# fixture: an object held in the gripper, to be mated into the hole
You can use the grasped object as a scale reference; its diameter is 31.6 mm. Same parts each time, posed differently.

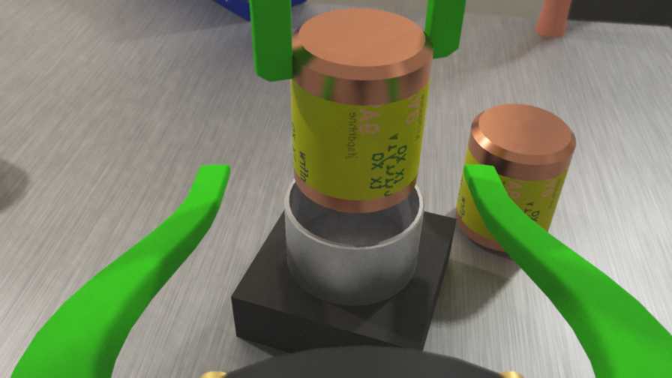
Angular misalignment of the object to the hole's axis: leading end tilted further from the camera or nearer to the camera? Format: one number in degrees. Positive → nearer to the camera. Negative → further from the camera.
0.0
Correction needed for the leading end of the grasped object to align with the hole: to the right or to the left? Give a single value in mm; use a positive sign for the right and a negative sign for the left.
0.0
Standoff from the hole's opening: 7.1 mm

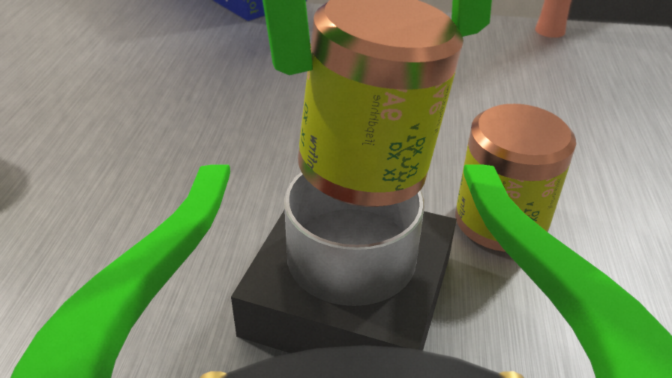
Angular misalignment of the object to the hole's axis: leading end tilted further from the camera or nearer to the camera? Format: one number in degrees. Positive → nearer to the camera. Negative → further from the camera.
+2.4
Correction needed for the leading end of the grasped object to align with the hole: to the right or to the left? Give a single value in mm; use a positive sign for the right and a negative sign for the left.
-1.4
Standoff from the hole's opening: 13.1 mm

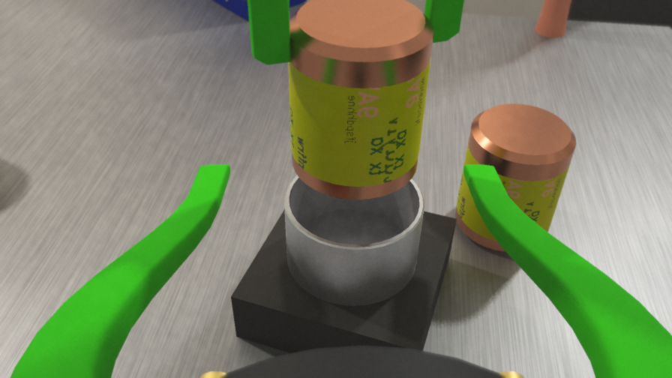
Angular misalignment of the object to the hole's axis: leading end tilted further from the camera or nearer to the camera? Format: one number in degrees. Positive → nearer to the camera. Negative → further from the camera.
0.0
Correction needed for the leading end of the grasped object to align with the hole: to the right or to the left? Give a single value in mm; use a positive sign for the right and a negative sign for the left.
+0.4
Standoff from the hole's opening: 11.1 mm

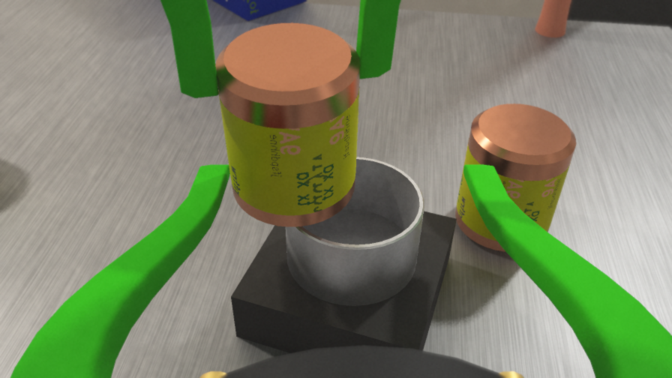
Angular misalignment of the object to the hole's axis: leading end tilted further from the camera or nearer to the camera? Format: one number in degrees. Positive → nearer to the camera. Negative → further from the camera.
-3.6
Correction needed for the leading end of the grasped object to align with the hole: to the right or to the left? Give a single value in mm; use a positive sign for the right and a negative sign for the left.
+15.8
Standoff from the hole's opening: 3.8 mm

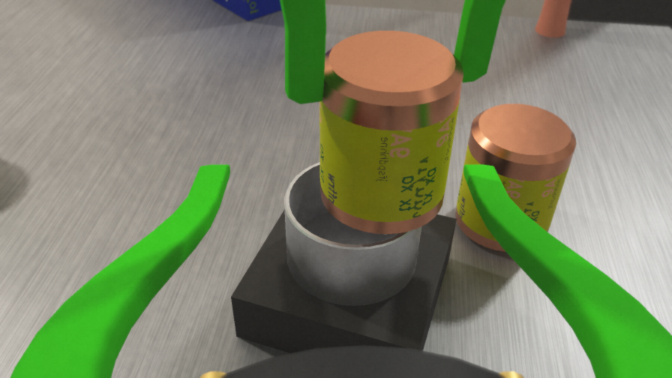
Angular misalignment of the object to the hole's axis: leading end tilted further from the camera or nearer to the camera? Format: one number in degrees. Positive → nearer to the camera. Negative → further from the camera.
-0.1
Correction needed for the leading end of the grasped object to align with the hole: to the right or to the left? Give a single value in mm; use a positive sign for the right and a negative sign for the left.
-7.1
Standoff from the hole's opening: 3.0 mm
